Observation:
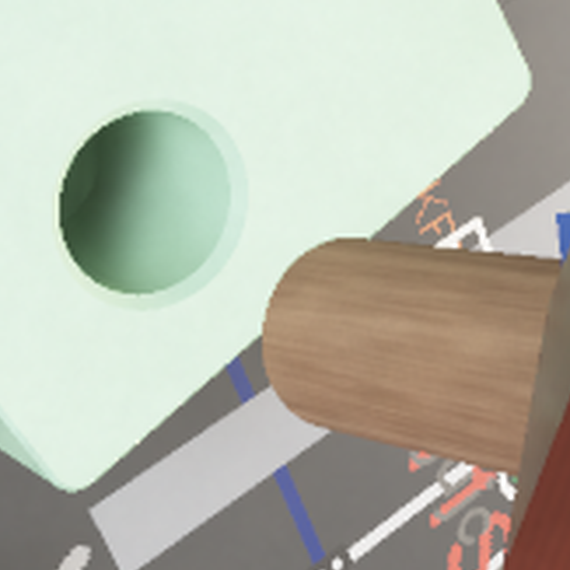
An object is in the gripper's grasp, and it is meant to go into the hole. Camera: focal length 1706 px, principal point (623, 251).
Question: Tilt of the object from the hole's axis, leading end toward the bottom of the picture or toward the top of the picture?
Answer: down
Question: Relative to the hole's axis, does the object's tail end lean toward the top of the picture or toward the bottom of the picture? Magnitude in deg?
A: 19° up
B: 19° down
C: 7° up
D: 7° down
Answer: C
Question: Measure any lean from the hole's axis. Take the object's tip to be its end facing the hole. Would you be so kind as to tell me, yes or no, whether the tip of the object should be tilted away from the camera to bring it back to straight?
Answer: No
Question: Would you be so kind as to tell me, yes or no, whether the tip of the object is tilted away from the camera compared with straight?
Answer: Yes
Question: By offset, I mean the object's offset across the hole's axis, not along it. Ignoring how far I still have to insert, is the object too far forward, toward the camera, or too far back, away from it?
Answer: It's too far back.
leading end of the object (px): (346, 333)
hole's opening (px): (154, 205)
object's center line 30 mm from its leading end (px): (506, 361)
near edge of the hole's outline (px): (73, 172)
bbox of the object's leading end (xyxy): [261, 237, 424, 428]
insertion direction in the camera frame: [-0.68, -0.20, 0.70]
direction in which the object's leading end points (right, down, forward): [-0.68, -0.06, 0.73]
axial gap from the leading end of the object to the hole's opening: 45 mm
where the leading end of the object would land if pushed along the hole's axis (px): (159, 255)
